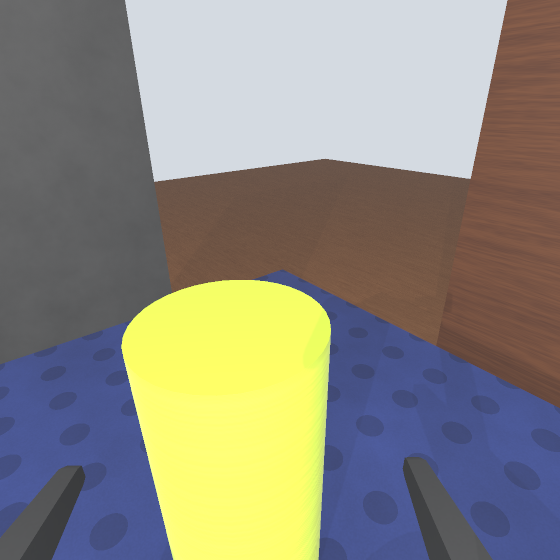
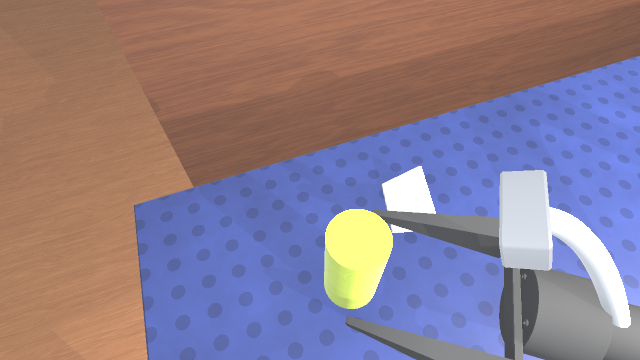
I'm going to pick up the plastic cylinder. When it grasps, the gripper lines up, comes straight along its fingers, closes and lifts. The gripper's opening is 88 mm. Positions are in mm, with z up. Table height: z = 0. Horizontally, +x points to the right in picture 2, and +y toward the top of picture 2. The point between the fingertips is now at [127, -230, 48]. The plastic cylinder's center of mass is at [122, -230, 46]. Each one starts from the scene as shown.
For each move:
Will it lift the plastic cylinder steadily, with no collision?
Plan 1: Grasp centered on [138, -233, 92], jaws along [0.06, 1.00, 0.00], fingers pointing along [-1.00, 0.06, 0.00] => No.
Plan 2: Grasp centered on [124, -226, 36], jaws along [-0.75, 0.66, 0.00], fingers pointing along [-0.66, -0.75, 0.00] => No.
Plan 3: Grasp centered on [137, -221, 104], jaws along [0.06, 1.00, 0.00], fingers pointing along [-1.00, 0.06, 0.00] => No.
